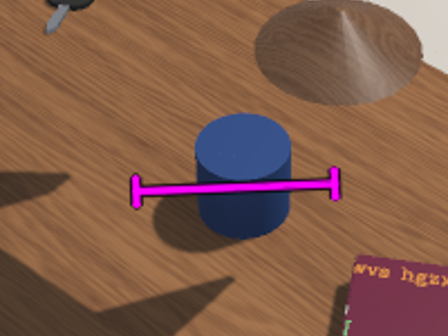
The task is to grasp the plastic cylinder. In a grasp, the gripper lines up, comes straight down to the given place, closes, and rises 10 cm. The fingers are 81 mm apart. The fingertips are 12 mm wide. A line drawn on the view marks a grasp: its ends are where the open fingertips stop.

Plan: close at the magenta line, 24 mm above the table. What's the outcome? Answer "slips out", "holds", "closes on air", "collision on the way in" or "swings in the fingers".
holds
